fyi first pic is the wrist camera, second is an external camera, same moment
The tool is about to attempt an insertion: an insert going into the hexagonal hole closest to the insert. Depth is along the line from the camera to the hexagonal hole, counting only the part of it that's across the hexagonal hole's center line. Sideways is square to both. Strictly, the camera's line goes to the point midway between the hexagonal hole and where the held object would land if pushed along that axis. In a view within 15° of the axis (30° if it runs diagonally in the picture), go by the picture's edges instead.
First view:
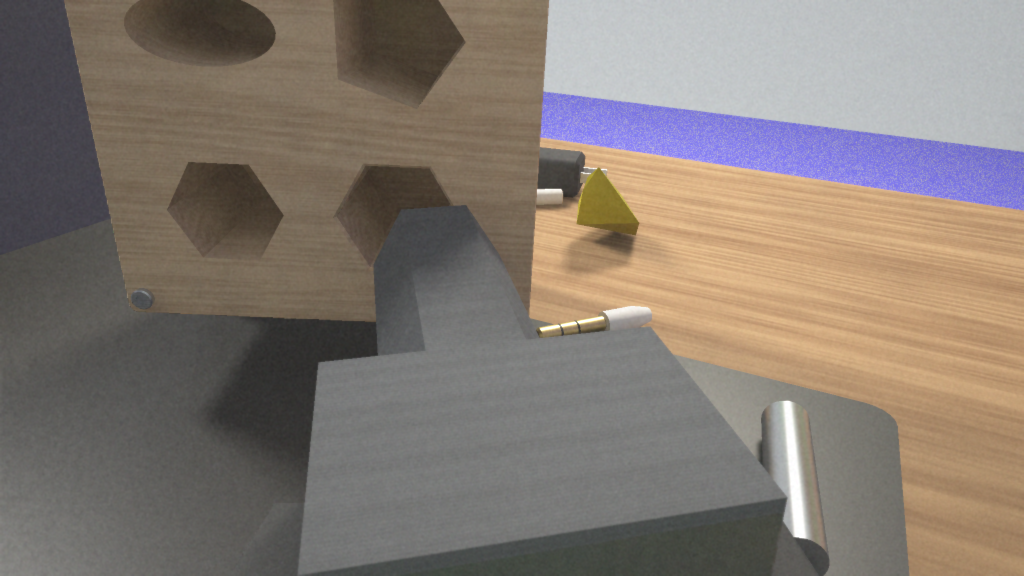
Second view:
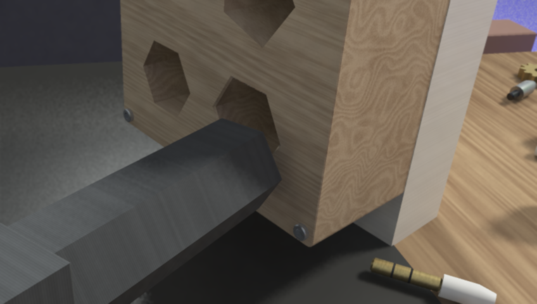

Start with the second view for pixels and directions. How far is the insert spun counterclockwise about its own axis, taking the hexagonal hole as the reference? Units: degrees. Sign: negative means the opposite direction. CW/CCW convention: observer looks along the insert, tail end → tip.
3
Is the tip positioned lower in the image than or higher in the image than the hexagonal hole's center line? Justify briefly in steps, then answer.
Tip at [240, 163], hexagonal hole at [244, 124]
Gap along the axis ≈ 13.1 mm
Pushed straight in, it lands at [266, 153]
Its miss has a component of 34.0 px toward the bottom of the picture
Scale that way ≈ 2.6 px/mm
Offset = 34.0 / 2.6 = 13.1 mm
So: lower
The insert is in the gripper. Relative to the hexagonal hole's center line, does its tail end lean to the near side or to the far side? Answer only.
near side
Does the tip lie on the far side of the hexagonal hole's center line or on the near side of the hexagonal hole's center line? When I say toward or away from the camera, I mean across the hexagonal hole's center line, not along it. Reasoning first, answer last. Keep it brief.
The second view: tip at [240, 163], hexagonal hole at [244, 124]
The first view: tip at [437, 259], hexagonal hole at [398, 220]
Let g be the gap along the axis, d the offset away from the second view's camera, and s the offset downward in the second view
s ≈ 13.1 mm
In the second view it looks 6.2 mm out along the axis: 0.79 g + 0.62 d - 0.02 s = 6.2
In the first view it looks 5.7 mm out along the axis: 0.38 g + 0.81 d + 0.44 s = 5.7
Solving: g = 13.0 mm, d = -6.2 mm
So: near side
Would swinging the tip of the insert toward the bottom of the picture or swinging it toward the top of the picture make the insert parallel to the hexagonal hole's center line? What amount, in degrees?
down, 6°
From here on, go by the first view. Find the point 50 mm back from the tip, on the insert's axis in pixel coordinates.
[459, 343]
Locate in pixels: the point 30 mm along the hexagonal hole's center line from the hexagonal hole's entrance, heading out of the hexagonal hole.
[381, 259]
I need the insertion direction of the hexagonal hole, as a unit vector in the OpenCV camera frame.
[0.01, -0.43, 0.90]
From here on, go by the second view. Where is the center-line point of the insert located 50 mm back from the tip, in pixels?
[143, 223]
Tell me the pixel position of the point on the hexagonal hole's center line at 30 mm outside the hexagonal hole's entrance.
[182, 147]
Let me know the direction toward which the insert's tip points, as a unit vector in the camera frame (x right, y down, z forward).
[0.56, -0.36, 0.75]
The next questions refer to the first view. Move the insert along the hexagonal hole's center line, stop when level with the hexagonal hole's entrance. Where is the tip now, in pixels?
[441, 242]
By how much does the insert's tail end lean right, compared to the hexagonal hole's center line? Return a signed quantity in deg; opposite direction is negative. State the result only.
11
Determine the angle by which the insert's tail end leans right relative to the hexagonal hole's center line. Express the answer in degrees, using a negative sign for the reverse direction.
11
